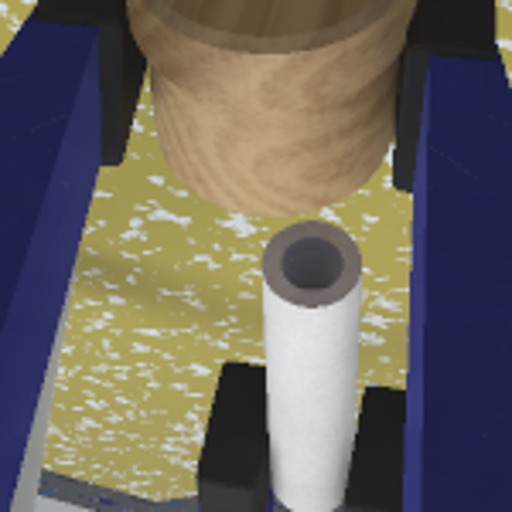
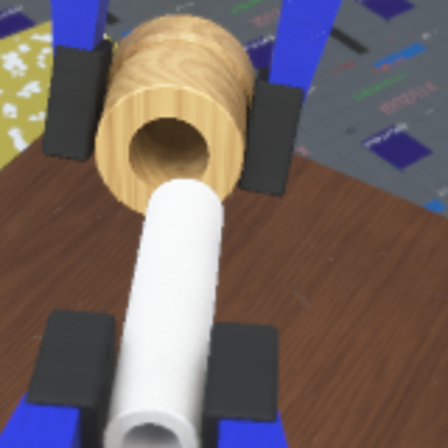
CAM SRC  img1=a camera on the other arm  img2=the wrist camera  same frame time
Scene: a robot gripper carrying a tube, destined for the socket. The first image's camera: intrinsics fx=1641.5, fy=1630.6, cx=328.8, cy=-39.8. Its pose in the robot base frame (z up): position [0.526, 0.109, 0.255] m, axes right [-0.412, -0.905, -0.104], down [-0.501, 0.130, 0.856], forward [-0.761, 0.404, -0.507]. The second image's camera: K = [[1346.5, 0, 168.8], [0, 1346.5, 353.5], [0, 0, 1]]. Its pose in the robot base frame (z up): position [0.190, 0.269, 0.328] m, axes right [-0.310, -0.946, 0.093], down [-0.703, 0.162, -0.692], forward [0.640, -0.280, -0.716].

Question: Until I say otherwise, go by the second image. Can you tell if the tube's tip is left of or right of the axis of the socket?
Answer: Right
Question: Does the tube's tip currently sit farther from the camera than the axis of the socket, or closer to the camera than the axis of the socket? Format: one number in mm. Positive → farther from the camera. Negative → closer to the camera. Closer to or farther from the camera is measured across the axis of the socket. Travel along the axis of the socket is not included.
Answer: -3
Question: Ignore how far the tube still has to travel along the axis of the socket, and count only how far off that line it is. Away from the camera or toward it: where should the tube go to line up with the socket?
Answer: Away from it
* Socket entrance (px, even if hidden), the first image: (275, 117)
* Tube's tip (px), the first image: (312, 263)
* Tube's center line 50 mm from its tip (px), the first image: (311, 439)
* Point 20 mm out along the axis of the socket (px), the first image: (278, 212)
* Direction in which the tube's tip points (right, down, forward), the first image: [0.01, -0.66, -0.75]
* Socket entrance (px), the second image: (168, 155)
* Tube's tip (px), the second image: (185, 213)
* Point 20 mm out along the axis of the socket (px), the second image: (159, 206)
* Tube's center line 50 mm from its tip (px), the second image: (160, 387)
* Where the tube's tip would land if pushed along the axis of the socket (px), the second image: (195, 144)
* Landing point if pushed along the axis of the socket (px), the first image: (312, 141)
